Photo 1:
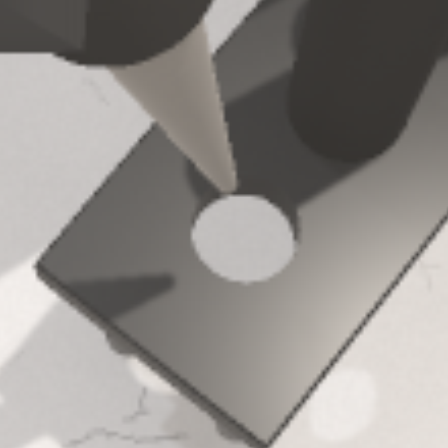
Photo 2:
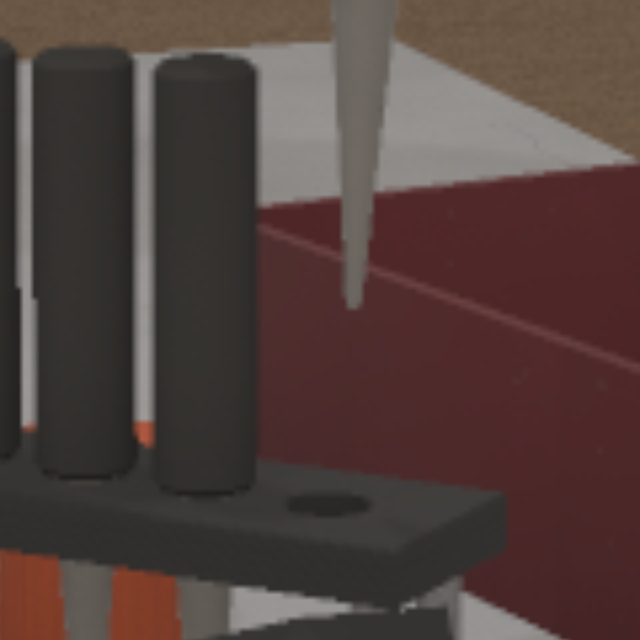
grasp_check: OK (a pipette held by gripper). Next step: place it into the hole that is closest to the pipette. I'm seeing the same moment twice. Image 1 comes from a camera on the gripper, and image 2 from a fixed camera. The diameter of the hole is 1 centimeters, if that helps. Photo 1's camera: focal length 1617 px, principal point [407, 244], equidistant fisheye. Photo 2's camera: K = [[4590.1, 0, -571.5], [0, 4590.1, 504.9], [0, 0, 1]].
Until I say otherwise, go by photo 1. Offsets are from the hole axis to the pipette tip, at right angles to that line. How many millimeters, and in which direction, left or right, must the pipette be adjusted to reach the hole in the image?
2.5 mm, right

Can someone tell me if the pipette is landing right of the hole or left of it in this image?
It's landing left of it.

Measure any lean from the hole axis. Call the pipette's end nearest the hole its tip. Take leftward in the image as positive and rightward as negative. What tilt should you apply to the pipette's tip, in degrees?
10°

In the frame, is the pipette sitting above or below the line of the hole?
Below

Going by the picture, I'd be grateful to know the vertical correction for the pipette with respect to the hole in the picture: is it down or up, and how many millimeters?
Up, 2.2 mm

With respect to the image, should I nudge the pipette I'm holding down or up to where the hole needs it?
up
